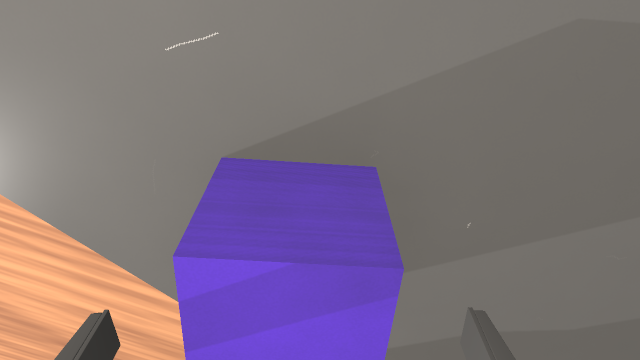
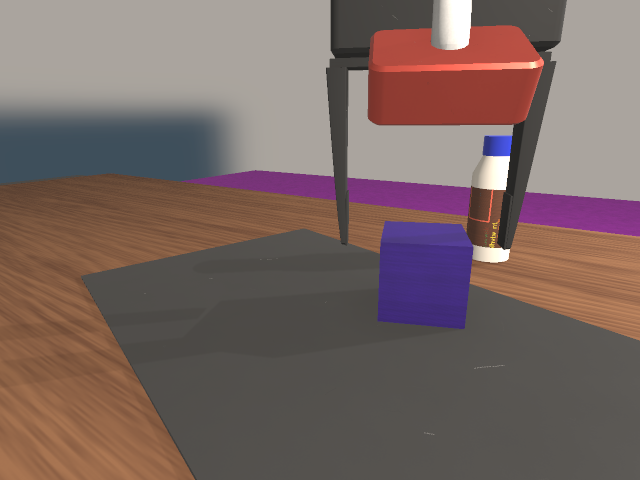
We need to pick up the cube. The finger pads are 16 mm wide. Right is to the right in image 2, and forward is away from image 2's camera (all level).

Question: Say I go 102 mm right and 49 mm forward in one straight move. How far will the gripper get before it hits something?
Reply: About 33 mm
